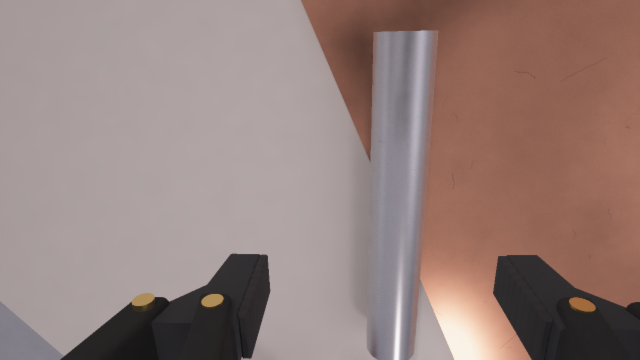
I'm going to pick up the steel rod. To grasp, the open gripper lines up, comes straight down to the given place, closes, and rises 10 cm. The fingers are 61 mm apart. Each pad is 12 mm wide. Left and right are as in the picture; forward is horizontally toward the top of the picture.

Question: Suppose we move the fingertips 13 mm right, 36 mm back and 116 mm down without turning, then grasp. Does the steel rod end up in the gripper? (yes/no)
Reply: yes

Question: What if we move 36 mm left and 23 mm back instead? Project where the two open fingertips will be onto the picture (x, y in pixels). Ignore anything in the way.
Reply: (153, 334) and (357, 337)

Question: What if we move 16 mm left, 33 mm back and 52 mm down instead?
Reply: (257, 271) and (400, 273)

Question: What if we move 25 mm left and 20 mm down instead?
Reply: (203, 237) and (392, 237)

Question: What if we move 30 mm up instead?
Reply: (245, 351) and (548, 357)

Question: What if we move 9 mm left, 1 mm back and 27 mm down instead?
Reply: (257, 229) and (438, 229)

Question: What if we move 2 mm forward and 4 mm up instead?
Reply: (266, 274) and (501, 275)

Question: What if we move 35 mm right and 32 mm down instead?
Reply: (384, 224) and (565, 224)
